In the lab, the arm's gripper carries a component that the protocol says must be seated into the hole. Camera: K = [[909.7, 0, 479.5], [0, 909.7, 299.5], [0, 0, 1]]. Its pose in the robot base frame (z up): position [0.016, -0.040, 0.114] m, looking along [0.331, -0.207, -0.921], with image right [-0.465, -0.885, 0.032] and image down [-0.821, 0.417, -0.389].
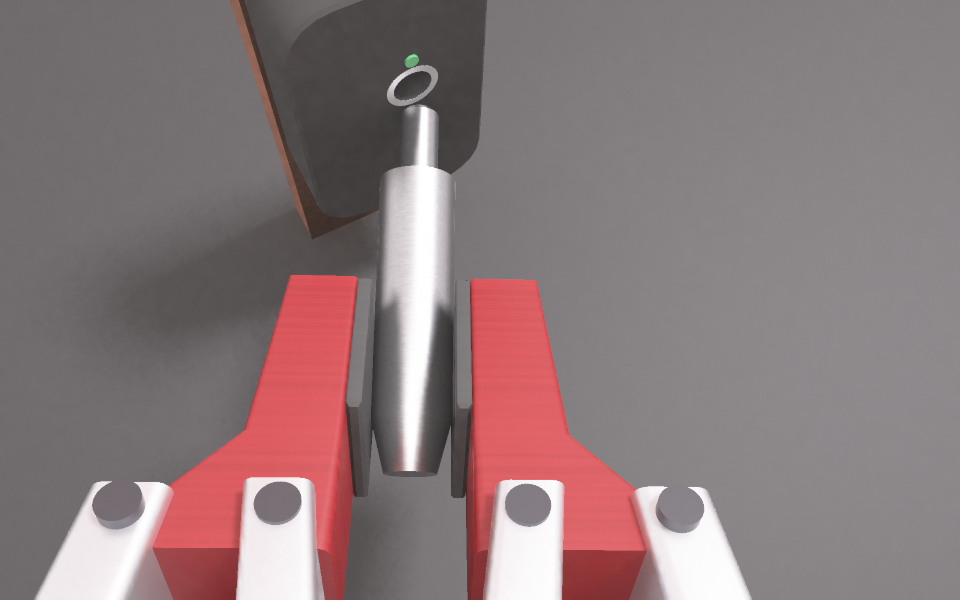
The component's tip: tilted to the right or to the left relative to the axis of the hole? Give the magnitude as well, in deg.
28° right

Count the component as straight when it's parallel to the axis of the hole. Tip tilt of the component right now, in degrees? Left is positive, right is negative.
-28°

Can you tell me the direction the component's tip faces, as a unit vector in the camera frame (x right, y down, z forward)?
[0.00, -0.96, 0.30]

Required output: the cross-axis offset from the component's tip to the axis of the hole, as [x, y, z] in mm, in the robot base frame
[0.0, 0.0, 3.6]

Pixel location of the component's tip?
[419, 111]

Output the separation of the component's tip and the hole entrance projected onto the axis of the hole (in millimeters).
2

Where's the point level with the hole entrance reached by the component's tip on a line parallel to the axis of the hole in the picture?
[413, 101]

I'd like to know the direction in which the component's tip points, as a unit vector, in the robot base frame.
[0.88, -0.46, 0.10]

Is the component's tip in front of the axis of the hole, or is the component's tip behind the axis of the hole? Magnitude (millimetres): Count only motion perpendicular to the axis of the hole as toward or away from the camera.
3 mm behind

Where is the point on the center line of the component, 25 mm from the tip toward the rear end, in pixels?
[415, 277]
